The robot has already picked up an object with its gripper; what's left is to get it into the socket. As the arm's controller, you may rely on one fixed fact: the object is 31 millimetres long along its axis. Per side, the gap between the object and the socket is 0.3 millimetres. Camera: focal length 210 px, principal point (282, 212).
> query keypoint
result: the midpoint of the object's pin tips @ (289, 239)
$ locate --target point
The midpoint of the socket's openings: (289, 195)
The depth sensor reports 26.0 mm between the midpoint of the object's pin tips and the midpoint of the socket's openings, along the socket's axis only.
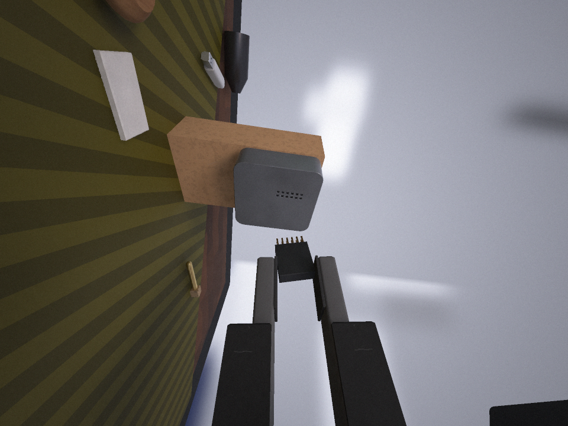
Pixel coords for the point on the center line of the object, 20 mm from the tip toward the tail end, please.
(294, 262)
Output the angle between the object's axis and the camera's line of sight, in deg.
48.3
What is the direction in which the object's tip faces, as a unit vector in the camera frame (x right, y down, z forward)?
[-0.13, -0.64, 0.76]
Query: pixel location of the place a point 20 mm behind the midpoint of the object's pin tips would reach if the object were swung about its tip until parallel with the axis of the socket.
(288, 263)
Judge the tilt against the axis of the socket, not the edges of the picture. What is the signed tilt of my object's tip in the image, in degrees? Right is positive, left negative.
-10.5°
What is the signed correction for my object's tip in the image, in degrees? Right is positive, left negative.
10.5°
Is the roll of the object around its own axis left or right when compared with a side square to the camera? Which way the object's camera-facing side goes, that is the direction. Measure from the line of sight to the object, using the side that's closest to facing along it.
right
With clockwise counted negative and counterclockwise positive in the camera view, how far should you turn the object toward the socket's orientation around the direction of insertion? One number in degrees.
-7.1°
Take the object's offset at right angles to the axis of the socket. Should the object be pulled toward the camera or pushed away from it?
pulled
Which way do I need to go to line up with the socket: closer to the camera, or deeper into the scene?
Closer to the camera.
